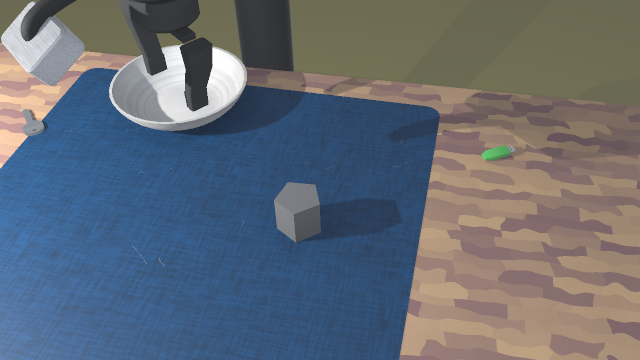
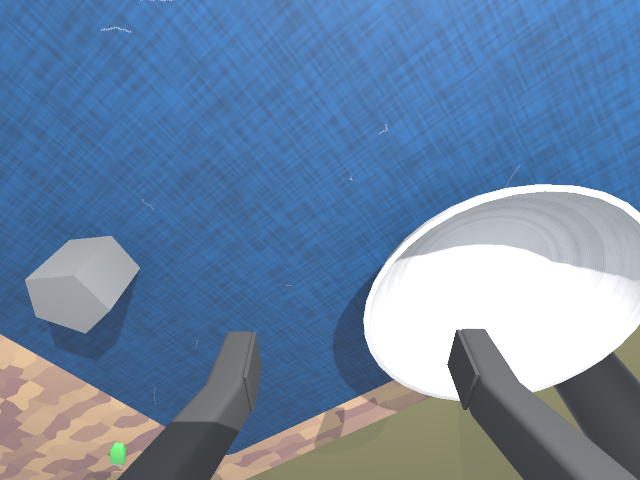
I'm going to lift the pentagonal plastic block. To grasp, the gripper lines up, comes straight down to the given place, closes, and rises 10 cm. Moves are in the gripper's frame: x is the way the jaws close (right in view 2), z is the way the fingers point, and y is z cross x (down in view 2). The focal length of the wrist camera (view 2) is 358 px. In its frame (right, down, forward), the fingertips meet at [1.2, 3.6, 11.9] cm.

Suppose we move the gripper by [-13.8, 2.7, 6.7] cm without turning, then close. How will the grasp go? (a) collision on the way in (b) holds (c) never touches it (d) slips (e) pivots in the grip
b

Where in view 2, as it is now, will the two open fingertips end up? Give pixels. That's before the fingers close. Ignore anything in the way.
[26, 289] and [145, 287]

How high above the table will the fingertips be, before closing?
2.5 cm

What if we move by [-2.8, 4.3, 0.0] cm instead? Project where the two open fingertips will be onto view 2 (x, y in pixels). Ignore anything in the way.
[202, 424] and [362, 422]

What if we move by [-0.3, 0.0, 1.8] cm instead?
[257, 312] and [427, 310]

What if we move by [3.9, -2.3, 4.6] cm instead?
[365, 221] and [523, 218]

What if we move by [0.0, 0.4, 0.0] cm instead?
[260, 358] and [448, 356]

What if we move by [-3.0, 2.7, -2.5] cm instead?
[161, 472] and [364, 471]

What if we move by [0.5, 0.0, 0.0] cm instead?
[272, 349] and [464, 347]

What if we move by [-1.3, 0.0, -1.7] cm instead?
[208, 395] and [426, 393]

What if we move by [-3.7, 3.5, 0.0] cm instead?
[172, 413] and [337, 412]
